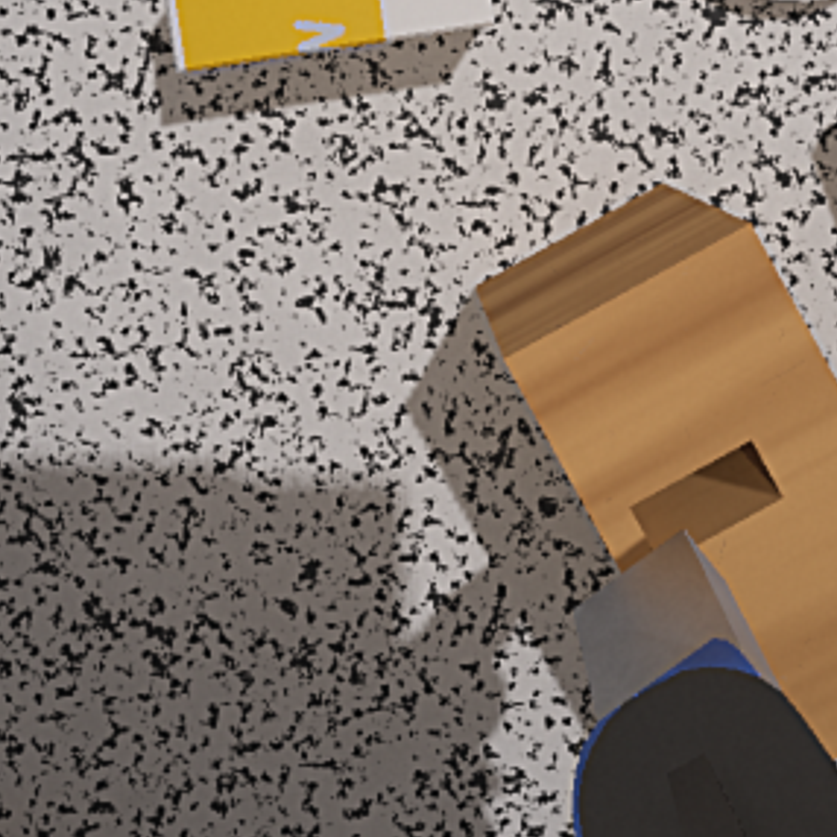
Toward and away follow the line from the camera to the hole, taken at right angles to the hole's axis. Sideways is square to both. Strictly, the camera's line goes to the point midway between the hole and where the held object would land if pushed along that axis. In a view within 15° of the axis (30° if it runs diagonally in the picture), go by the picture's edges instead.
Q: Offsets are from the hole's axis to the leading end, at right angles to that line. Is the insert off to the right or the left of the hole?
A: It's off to the left.
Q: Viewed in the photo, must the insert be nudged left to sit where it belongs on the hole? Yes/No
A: No
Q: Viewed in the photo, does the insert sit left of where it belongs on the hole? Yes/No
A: Yes
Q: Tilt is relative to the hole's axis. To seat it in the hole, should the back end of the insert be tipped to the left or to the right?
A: right
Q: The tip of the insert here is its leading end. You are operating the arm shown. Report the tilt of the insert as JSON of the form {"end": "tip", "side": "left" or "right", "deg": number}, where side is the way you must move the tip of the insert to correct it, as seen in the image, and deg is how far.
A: {"end": "tip", "side": "left", "deg": 4}
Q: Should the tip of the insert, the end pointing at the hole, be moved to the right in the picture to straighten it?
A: No
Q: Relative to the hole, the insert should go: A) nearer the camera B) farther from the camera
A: A
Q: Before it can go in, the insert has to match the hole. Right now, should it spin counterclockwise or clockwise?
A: clockwise
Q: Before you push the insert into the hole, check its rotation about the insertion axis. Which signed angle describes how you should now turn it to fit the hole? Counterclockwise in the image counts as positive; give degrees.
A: -10°
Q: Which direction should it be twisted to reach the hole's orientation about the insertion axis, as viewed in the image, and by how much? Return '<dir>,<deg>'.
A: clockwise,10
